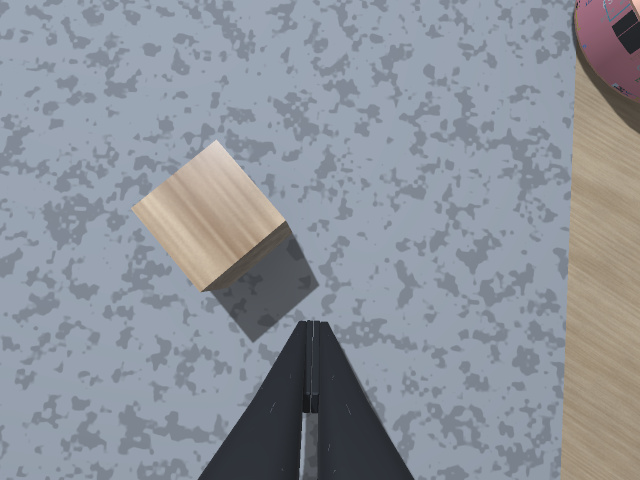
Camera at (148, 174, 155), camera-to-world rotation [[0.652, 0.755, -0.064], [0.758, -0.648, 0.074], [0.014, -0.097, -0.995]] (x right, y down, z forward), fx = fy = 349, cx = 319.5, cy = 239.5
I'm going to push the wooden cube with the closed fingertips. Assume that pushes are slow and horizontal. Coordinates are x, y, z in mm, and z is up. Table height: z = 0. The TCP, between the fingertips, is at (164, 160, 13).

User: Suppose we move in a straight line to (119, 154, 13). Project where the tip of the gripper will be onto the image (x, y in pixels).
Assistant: (231, 251)

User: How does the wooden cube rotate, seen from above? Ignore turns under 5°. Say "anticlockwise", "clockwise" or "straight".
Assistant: clockwise
